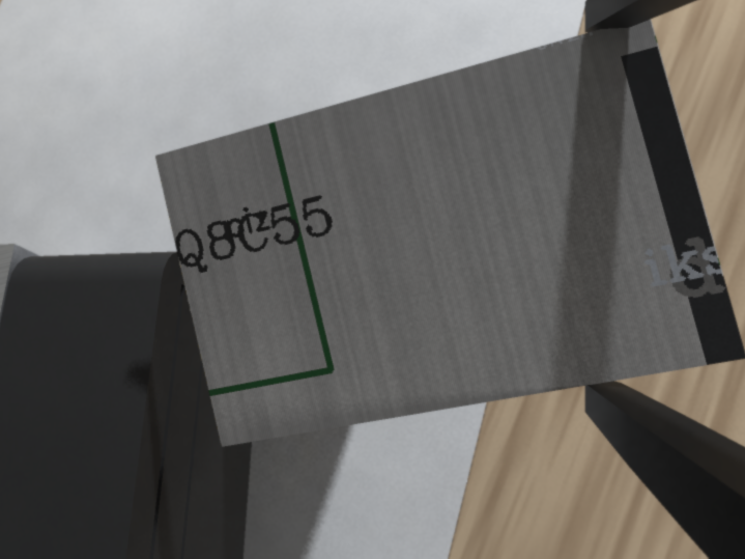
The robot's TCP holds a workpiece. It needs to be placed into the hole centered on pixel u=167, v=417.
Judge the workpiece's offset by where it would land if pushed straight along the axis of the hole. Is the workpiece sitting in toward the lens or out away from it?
in
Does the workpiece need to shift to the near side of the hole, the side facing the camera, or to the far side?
far
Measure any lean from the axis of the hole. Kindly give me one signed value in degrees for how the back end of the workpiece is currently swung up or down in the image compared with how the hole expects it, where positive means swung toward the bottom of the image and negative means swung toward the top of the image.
-11°
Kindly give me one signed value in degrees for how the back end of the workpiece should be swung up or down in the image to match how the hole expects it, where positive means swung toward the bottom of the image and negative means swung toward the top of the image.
+11°
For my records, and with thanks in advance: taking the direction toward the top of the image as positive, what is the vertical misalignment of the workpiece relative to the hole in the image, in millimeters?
+22.1 mm
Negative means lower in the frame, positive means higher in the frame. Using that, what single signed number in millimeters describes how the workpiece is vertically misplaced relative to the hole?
+22.1 mm
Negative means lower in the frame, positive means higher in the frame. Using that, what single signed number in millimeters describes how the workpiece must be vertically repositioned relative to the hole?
-22.1 mm
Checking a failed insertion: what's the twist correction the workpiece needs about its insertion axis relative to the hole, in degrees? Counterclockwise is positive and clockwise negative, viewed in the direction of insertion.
-22°
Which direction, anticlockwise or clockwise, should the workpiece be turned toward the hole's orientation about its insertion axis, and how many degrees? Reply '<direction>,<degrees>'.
clockwise,22
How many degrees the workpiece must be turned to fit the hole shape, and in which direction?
22° clockwise
